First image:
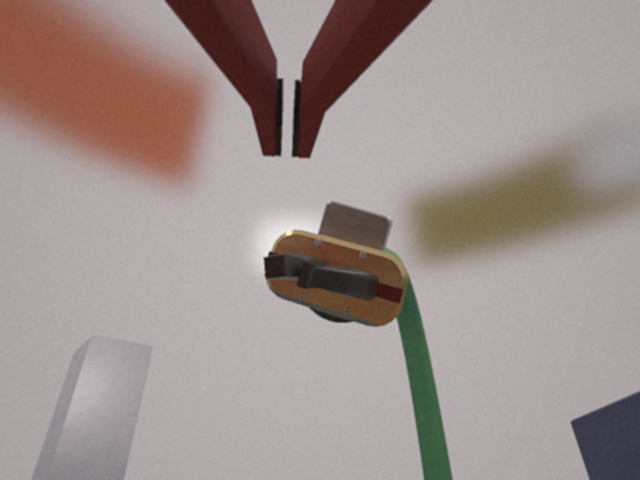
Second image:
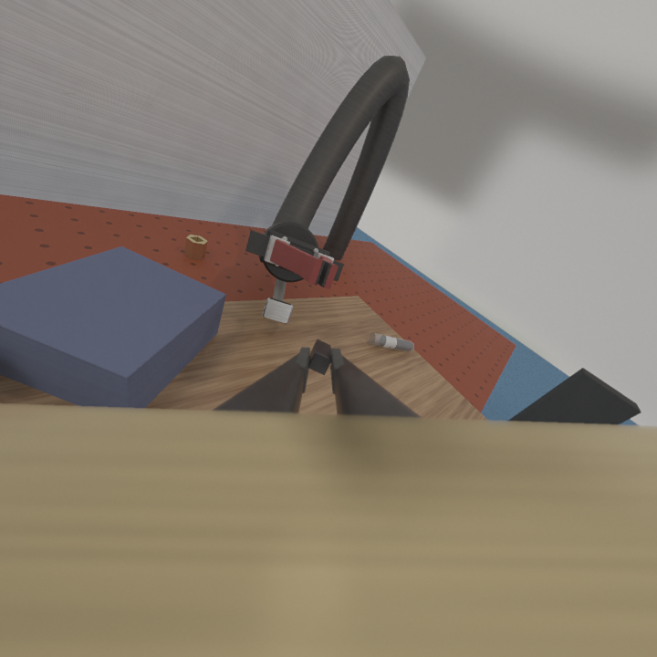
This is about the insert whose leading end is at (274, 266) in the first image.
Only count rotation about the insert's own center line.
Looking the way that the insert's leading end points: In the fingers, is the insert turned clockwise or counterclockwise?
Clockwise
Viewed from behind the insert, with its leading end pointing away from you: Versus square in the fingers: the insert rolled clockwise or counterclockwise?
Clockwise
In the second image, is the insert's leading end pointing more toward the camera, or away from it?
Away
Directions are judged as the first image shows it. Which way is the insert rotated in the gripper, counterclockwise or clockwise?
Counterclockwise
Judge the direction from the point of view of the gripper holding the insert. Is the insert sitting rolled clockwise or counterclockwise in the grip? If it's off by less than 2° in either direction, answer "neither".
Clockwise
